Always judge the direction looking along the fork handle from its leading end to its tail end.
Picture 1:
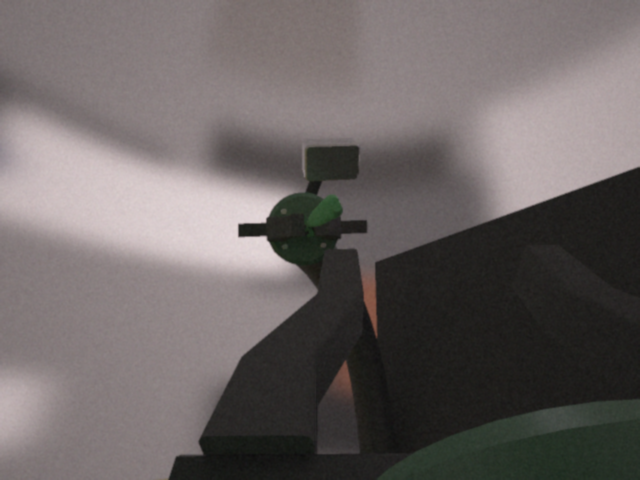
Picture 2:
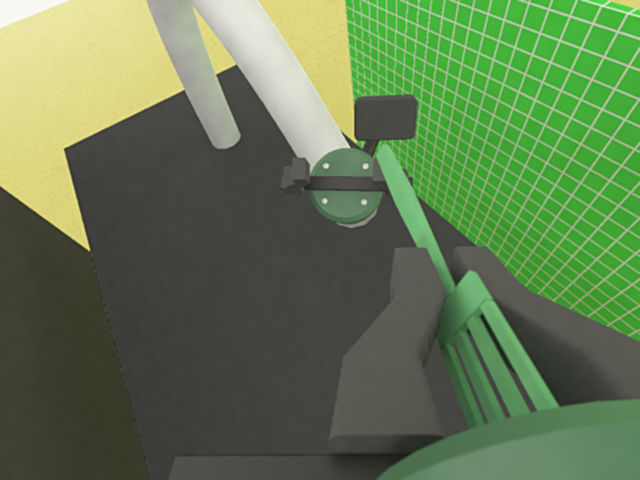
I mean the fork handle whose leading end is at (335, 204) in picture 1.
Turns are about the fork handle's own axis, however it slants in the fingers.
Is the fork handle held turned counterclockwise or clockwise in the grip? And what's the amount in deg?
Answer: Counterclockwise, 23°

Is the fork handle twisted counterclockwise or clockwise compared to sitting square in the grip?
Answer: Counterclockwise
